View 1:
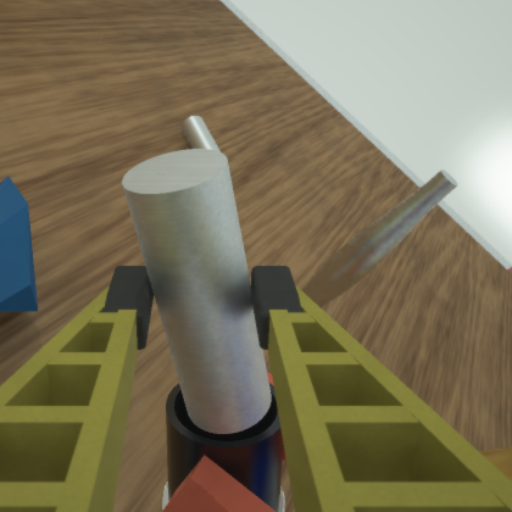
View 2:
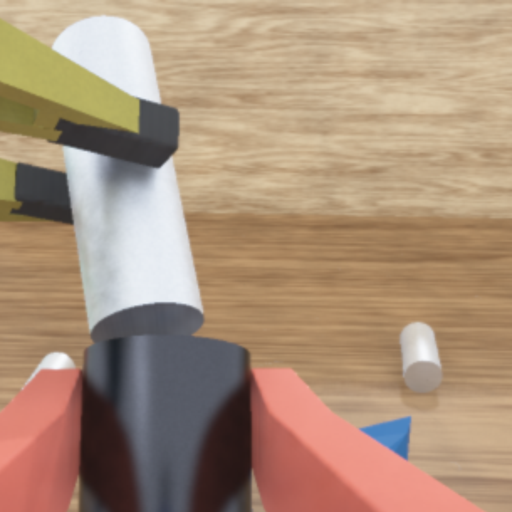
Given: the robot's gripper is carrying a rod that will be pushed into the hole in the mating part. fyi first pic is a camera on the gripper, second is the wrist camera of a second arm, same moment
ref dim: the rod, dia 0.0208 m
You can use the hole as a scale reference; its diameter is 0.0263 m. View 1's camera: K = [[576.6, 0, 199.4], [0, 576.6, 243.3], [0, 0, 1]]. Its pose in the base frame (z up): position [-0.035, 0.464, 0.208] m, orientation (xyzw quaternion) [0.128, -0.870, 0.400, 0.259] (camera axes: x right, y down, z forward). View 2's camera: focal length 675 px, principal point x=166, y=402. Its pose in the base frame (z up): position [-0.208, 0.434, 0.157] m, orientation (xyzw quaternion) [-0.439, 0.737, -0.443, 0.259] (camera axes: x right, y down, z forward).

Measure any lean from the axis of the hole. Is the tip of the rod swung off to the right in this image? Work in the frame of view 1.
Yes.

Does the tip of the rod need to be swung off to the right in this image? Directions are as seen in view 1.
No.

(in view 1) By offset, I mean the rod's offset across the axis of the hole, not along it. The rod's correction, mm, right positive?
-0.8 mm

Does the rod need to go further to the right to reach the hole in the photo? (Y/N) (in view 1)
N

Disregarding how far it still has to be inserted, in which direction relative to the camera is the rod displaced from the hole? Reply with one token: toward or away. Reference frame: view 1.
toward

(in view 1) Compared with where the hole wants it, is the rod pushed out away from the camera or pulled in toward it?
Pulled in

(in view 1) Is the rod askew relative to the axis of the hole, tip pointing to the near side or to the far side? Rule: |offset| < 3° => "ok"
Far side

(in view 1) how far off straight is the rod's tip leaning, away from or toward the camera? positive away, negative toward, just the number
+7°
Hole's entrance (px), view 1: x=225, y=404
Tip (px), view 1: x=228, y=400
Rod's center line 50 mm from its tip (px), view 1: x=186, y=221
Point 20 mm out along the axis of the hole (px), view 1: x=227, y=337
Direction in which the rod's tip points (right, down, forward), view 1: [0.20, 0.86, 0.48]
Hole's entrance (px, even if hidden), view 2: x=167, y=356
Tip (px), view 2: x=147, y=328
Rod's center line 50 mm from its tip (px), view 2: x=108, y=103
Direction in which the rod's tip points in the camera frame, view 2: [0.17, 0.94, -0.29]
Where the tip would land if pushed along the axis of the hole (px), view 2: x=147, y=353
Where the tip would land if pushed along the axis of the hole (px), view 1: x=228, y=415
